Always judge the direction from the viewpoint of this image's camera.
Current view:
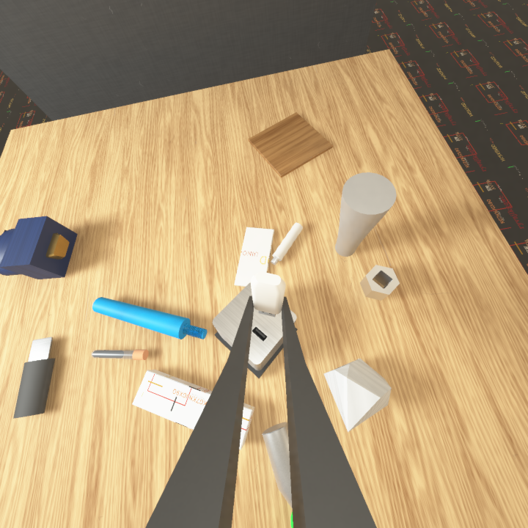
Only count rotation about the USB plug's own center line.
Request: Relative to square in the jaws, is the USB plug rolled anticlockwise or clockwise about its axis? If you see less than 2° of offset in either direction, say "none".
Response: Clockwise
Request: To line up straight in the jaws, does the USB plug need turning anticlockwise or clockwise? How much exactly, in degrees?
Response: 12° anticlockwise
